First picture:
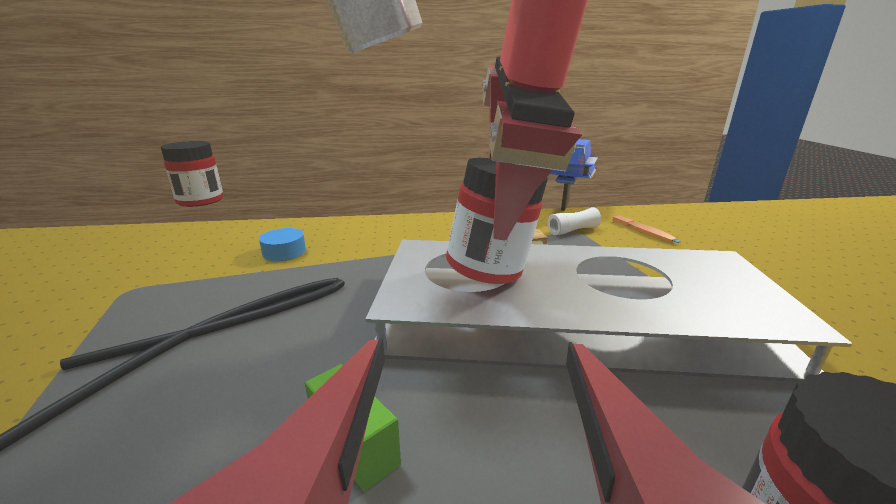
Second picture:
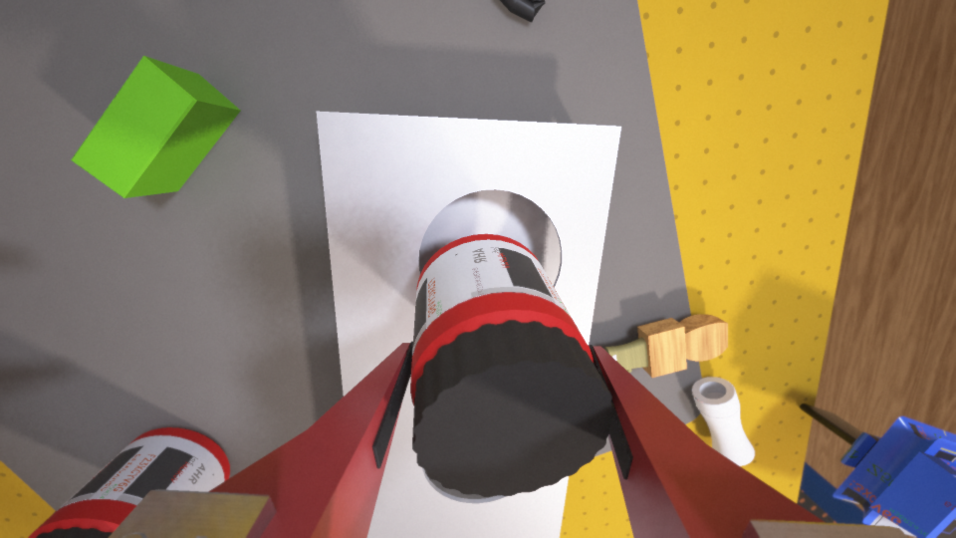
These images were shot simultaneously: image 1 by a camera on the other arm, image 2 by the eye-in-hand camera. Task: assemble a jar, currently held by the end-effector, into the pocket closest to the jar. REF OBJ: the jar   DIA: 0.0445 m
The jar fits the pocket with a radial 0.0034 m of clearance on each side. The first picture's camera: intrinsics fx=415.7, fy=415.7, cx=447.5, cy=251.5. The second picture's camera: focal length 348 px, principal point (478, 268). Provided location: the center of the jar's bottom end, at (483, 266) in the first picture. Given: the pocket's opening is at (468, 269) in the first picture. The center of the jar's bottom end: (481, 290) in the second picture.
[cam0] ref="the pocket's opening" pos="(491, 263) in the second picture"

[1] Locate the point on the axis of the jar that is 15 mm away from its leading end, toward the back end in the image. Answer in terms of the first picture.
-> (489, 242)
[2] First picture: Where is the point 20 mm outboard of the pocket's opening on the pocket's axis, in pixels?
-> (469, 238)
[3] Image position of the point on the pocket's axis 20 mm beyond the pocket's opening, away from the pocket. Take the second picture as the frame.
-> (500, 282)
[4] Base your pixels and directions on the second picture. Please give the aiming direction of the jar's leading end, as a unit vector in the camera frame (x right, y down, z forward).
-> [-0.12, -0.48, 0.87]
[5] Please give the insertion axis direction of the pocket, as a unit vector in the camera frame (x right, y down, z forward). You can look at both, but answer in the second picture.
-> [-0.09, -0.31, 0.95]
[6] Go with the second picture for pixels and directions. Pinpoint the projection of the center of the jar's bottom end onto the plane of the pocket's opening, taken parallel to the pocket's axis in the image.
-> (479, 286)
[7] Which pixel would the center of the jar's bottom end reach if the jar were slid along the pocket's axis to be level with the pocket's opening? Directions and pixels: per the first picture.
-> (483, 273)
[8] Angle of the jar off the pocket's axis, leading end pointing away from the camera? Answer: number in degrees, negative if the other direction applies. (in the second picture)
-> -11
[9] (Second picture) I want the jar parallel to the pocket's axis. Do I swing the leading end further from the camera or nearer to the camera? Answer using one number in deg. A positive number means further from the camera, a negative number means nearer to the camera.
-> 11
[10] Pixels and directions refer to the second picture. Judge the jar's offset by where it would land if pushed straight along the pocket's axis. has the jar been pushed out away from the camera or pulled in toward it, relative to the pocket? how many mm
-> pushed out away from the camera, 6.7 mm
